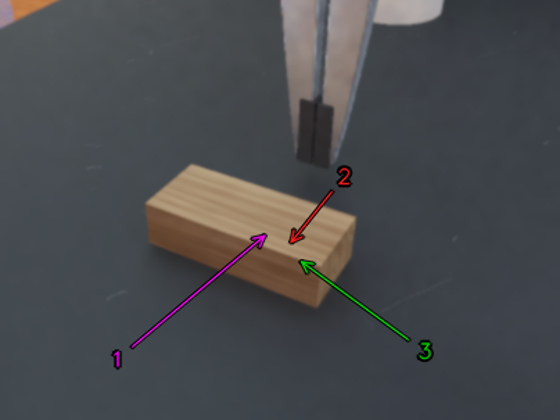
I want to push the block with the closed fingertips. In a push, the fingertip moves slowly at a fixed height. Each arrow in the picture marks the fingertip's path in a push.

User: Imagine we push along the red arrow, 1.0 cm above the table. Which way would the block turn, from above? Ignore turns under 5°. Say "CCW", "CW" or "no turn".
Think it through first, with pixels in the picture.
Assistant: The push goes from (332, 191) to (291, 242).
In the picture, it goes mostly down.
The center of mass is at (248, 230).
The push's line passes right of the center of mass.
Pushing down, right of the center of mass, turns it clockwise.
Answer: CW
